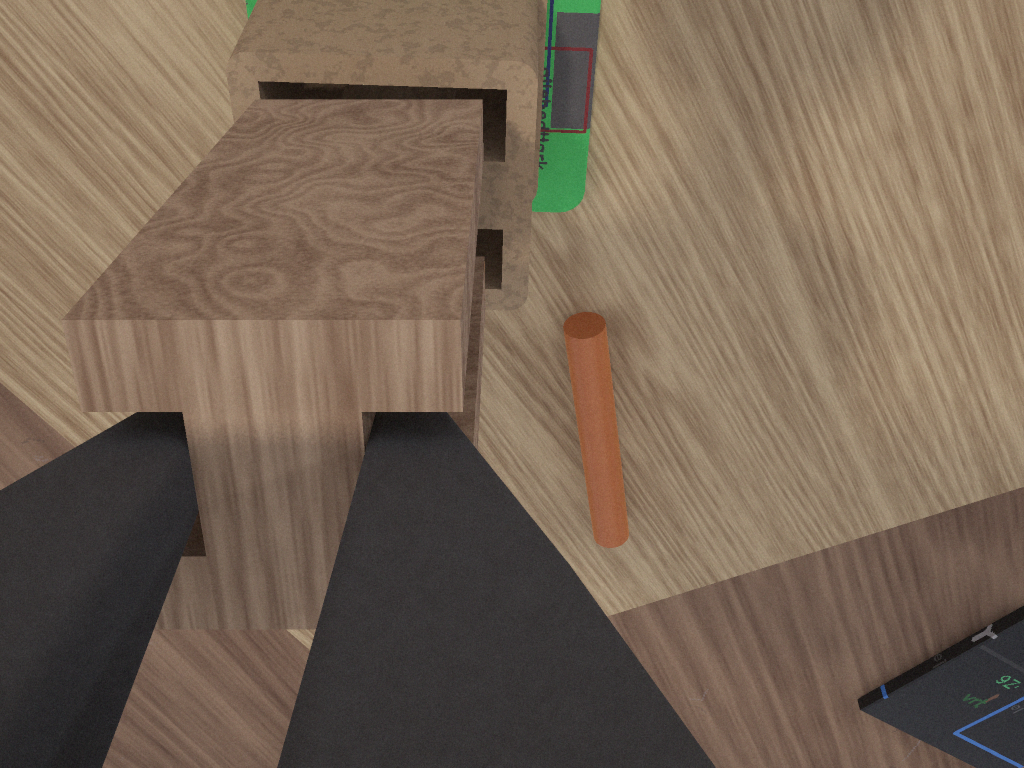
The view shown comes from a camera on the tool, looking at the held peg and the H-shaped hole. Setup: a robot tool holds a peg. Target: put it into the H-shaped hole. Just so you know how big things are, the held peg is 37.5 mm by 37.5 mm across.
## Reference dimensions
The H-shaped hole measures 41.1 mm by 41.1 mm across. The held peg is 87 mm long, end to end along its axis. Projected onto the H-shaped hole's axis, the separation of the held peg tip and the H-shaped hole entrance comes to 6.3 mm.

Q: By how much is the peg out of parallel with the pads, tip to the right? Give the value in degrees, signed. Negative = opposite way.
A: 0.0

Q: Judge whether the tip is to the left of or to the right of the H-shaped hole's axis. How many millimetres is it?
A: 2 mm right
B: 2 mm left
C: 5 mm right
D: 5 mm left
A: B

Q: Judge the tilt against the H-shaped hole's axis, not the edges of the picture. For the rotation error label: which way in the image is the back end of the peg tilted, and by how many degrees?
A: Left, 2.4°

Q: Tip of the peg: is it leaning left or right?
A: Right.

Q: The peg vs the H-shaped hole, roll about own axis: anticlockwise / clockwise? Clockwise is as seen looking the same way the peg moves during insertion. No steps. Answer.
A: Anticlockwise

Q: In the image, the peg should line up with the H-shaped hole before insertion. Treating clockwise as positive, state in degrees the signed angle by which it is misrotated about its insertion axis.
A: -1.7°

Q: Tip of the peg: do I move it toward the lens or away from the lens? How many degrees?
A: Toward the lens, 13.5°

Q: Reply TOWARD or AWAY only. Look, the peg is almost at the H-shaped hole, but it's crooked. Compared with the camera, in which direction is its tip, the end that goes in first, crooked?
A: AWAY
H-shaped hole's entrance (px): [388, 192]
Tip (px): [375, 208]
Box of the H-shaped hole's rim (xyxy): [262, 81, 506, 288]
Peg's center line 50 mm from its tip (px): [333, 332]
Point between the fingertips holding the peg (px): [301, 421]
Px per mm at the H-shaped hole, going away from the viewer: 4.8
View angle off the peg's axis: 20.1 degrees
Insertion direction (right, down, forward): [0.02, -0.67, 0.74]
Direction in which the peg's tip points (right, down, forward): [0.00, -0.47, 0.88]
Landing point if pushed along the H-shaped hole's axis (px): [379, 189]
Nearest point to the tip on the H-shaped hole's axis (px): [384, 212]
